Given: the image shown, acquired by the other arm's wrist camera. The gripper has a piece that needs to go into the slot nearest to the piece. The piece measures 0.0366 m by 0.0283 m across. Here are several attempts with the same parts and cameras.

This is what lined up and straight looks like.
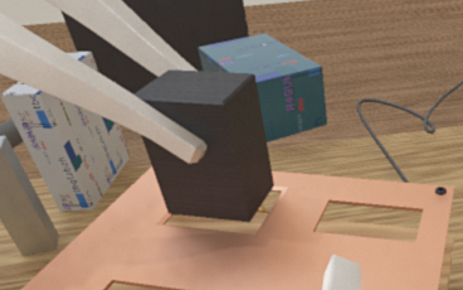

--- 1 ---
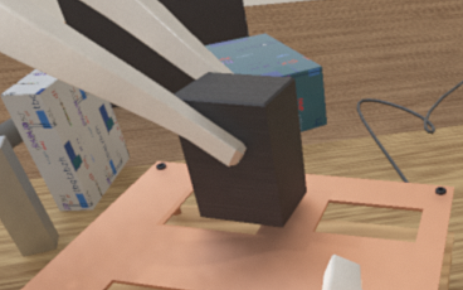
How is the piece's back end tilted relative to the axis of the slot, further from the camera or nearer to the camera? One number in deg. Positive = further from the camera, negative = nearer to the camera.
+2
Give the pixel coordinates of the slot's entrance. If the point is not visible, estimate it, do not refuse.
(224, 205)

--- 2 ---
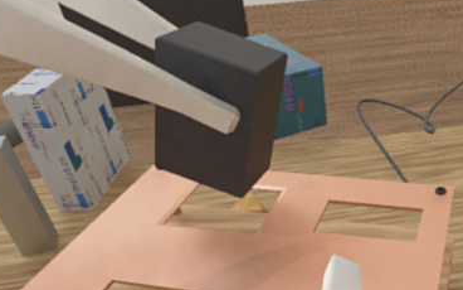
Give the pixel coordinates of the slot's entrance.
(224, 205)
